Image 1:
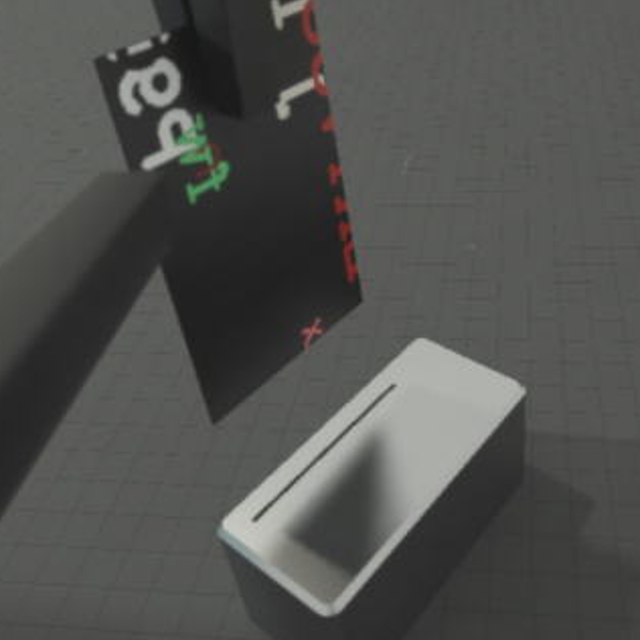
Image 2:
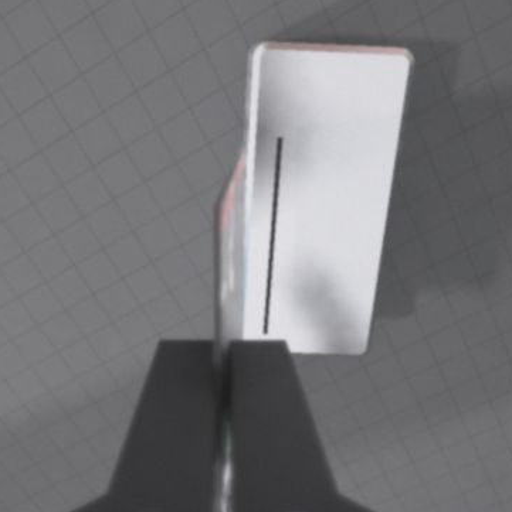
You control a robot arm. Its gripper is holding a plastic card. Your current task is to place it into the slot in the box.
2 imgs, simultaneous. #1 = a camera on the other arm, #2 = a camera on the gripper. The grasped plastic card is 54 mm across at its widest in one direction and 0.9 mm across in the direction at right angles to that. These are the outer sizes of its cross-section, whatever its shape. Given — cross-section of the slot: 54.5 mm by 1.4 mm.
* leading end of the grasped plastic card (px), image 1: (294, 357)
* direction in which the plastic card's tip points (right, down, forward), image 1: [0.10, 0.85, 0.51]
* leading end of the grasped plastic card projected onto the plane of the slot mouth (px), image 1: (310, 427)
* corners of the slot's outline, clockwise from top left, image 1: (253, 517), (390, 385), (394, 387), (257, 520)
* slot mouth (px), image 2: (272, 242)
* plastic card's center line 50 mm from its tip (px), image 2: (232, 330)
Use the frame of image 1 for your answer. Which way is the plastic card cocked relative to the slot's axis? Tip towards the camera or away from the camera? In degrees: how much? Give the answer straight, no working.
towards, 4°
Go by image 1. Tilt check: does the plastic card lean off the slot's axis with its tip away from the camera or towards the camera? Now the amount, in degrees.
towards, 4°
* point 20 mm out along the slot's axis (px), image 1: (318, 393)
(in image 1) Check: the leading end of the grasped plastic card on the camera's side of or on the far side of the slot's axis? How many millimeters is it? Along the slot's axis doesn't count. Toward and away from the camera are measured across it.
far side, 8 mm
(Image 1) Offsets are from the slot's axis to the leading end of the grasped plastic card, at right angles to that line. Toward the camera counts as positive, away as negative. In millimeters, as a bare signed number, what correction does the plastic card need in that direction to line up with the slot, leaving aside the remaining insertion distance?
8
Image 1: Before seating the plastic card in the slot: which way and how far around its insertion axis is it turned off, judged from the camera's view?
counterclockwise 2°
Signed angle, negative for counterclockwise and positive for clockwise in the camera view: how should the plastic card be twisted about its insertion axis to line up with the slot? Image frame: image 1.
2°
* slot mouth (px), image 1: (329, 446)
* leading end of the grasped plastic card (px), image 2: (242, 261)
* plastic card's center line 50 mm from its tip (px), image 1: (252, 180)
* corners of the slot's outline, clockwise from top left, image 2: (277, 140), (282, 141), (267, 331), (263, 331)
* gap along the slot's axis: 26 mm
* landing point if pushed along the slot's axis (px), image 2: (240, 234)
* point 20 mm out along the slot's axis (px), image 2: (277, 262)
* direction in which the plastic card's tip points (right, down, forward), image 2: [0.06, -0.43, 0.90]
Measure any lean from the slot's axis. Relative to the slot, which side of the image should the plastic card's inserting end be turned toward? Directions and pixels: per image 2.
Left
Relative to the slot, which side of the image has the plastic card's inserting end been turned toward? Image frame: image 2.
Right
